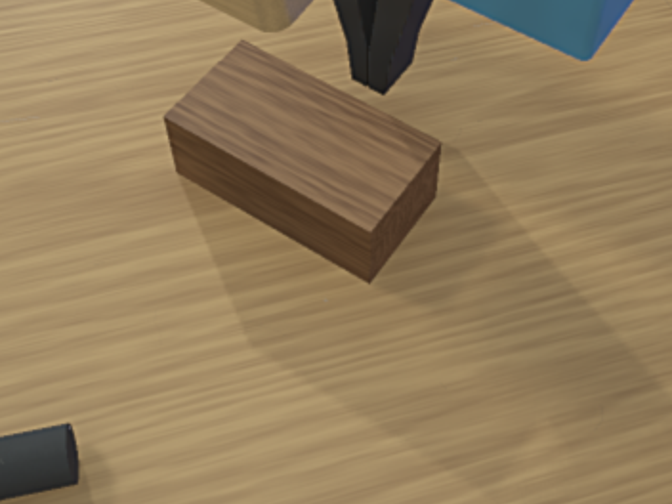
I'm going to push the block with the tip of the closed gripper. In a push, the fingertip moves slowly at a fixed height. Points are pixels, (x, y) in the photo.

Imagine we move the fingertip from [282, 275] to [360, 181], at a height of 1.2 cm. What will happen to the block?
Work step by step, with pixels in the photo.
In the photo, it goes mostly up.
The center of mass is at [303, 157]. Projected to the push's height, it's at [303, 162].
The push's line passes right of the center of mass.
Pushing up, right of the center of mass, turns it counterclockwise.
Answer: It slides, and turns counterclockwise by about 35° (seen from above).
